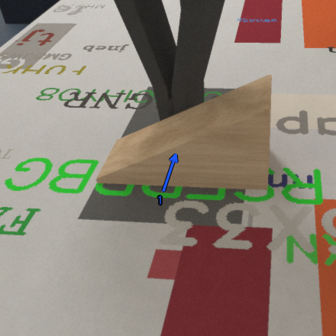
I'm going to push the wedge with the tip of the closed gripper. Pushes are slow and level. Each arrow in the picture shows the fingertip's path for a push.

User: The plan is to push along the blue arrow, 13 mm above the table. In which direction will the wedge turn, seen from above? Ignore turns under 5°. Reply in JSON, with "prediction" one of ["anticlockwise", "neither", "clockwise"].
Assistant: {"prediction": "clockwise"}

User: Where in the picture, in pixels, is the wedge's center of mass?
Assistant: (209, 142)

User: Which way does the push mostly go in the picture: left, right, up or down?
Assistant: up
